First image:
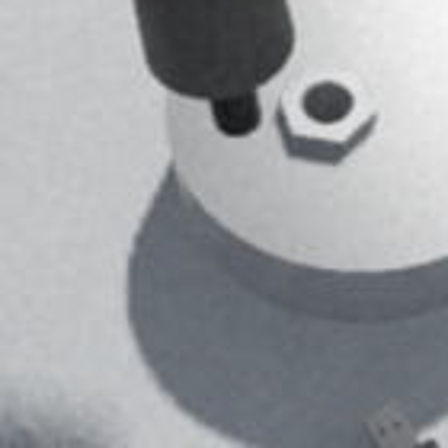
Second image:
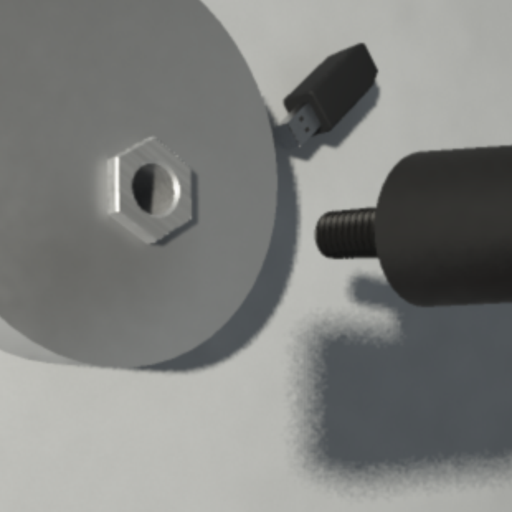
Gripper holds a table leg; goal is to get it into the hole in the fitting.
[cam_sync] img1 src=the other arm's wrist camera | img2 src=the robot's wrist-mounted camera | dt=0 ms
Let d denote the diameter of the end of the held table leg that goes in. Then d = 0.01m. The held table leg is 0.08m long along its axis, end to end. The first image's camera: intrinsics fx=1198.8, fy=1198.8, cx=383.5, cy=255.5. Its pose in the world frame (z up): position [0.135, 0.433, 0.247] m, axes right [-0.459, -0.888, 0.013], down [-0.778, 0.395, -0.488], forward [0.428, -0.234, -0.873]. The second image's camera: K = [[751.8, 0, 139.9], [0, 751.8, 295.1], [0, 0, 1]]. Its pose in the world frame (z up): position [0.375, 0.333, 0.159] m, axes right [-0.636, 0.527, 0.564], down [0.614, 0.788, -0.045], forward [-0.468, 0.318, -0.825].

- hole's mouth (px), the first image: (327, 102)
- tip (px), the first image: (238, 119)
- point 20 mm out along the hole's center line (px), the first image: (324, 45)
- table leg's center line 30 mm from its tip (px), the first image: (212, 13)
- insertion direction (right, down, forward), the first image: [-0.01, 0.49, 0.87]
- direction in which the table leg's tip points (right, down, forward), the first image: [0.05, 0.53, 0.85]
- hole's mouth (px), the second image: (155, 188)
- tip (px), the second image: (330, 235)
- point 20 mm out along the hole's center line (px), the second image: (216, 171)
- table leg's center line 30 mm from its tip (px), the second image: (461, 227)
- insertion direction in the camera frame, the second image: [-0.56, 0.04, 0.82]
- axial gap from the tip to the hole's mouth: 25.3 mm
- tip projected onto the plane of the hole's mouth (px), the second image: (246, 247)
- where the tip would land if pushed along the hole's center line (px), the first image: (249, 188)
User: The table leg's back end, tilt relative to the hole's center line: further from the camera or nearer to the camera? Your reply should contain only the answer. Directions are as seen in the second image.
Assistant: nearer
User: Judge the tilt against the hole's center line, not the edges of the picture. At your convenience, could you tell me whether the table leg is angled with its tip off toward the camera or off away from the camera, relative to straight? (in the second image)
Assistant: Away
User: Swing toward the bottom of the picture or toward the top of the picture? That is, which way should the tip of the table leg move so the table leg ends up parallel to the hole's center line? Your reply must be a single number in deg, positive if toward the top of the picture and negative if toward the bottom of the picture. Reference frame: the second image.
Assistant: -3
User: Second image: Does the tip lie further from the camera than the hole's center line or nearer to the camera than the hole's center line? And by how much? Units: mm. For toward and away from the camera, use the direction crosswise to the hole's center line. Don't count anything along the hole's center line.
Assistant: further, 22.5 mm
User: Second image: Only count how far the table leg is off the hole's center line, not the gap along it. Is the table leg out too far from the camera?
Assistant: Yes
